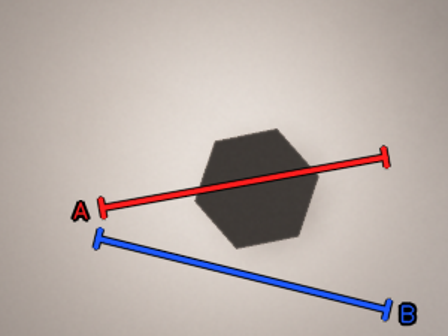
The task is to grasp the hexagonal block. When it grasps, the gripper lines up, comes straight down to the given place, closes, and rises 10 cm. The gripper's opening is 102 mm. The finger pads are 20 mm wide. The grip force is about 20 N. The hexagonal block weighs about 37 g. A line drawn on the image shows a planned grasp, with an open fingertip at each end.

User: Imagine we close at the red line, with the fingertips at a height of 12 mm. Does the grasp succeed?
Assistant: Yes.
